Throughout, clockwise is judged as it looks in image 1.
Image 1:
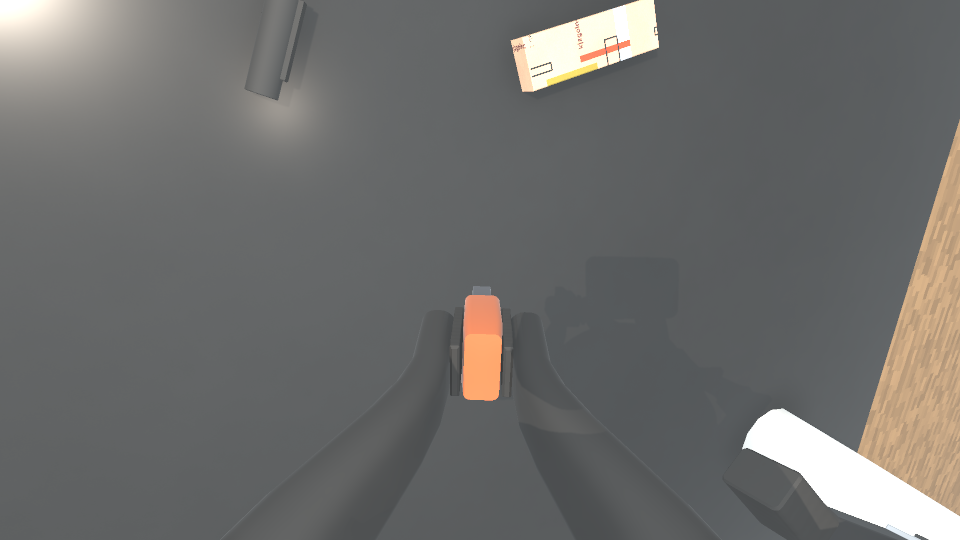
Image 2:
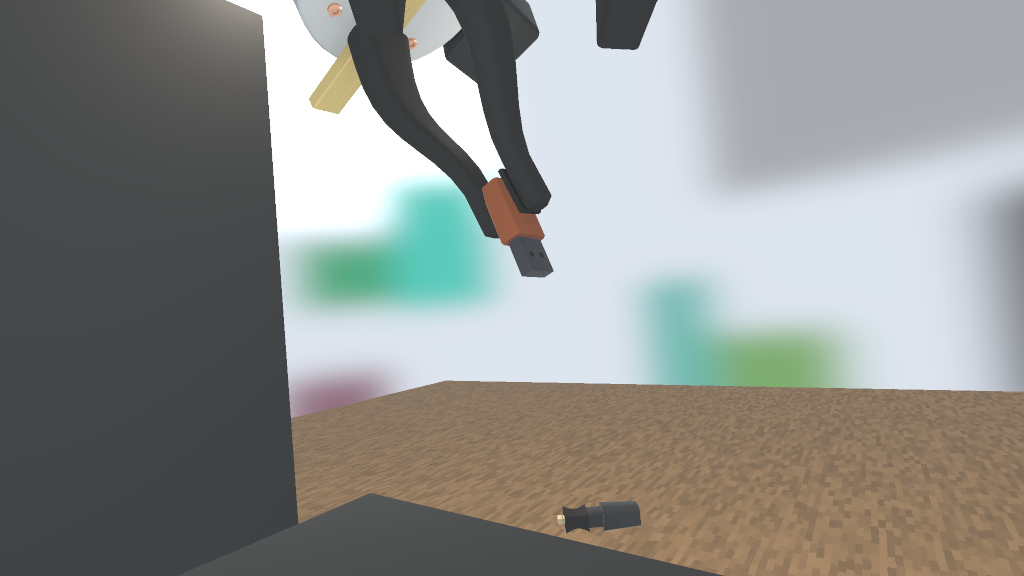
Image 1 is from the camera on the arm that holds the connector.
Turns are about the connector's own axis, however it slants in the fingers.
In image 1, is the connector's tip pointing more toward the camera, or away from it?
away
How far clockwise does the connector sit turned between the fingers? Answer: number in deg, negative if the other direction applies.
1
